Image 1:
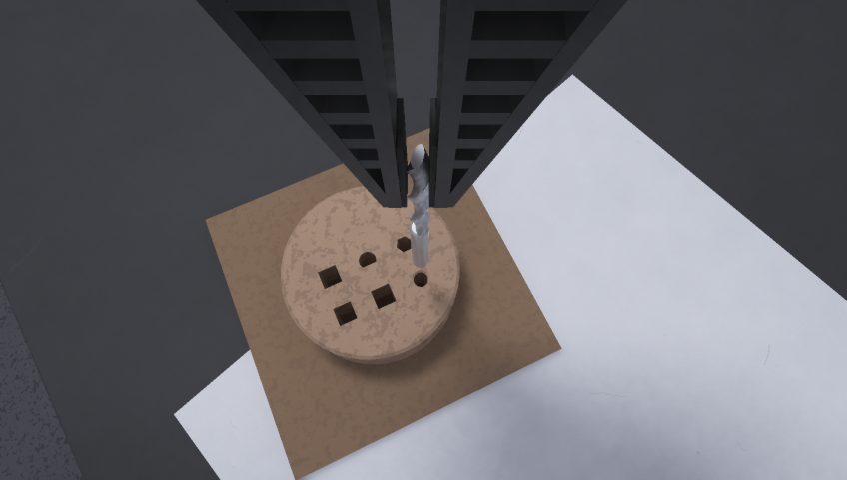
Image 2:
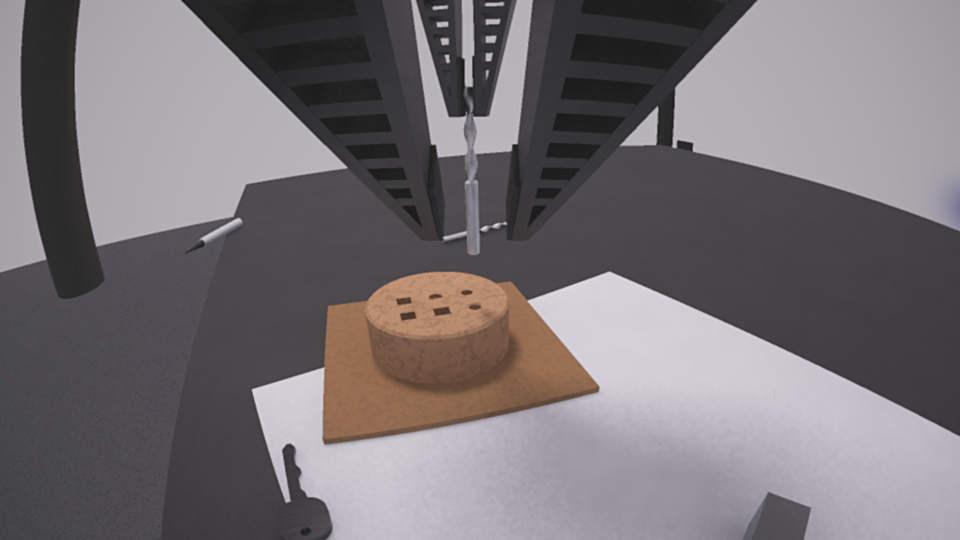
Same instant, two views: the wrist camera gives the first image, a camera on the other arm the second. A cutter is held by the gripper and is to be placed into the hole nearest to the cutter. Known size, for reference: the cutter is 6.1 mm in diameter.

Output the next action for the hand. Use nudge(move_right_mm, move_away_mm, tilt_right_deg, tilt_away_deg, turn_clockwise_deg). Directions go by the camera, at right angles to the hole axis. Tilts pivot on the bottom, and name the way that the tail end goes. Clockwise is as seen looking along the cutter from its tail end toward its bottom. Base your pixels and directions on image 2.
nudge(0.0, 0.1, 0, 0, 0)
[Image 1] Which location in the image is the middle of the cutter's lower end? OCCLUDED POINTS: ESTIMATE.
[420, 260]
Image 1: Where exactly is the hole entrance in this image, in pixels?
[420, 279]
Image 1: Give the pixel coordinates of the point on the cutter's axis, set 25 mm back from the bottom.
[419, 238]
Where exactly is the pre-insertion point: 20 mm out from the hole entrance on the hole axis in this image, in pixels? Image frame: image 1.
[420, 266]
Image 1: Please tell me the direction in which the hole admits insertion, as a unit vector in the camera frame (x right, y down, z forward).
[0.00, 0.32, 0.95]
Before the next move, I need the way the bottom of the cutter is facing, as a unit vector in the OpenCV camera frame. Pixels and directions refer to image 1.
[0.00, 0.32, 0.95]
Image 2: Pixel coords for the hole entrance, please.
[474, 306]
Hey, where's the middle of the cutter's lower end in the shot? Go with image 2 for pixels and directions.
[473, 253]
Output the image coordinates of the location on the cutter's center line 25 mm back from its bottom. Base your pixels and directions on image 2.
[472, 204]
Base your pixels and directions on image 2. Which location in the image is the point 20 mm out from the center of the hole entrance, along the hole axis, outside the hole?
[473, 270]
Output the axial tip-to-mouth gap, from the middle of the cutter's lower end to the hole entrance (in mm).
29.4
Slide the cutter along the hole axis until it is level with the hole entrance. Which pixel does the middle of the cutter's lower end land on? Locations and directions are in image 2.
[475, 306]
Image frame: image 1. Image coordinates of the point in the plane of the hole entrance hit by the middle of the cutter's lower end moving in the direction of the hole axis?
[420, 279]
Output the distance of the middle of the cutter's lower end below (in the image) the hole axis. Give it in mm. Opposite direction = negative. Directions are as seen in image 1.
+0.1
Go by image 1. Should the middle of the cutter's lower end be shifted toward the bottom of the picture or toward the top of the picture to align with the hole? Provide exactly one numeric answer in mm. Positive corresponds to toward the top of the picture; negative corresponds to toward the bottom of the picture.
+0.1
